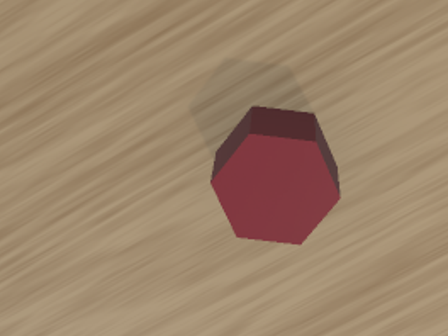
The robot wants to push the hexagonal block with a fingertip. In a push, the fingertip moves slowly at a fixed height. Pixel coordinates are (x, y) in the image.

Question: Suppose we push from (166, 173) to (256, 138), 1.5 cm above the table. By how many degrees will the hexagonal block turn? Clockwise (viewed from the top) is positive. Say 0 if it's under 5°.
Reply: 39
